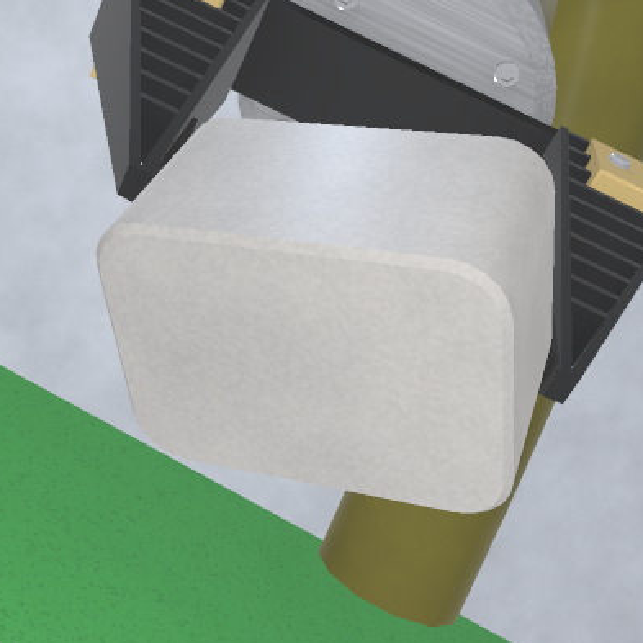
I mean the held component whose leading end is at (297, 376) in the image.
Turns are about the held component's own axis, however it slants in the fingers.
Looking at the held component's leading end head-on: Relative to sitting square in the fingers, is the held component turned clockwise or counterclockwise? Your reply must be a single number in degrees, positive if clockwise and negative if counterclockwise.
-29

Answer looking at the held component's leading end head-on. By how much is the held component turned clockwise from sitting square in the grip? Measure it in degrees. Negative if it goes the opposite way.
-29
